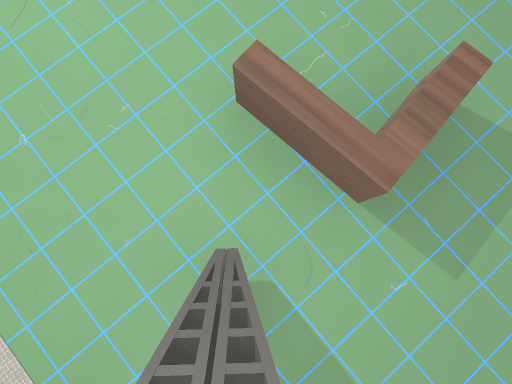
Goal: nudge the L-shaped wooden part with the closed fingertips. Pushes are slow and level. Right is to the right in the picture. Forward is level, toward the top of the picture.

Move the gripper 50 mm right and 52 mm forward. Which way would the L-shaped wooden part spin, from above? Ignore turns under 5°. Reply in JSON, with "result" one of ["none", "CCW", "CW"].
{"result": "none"}
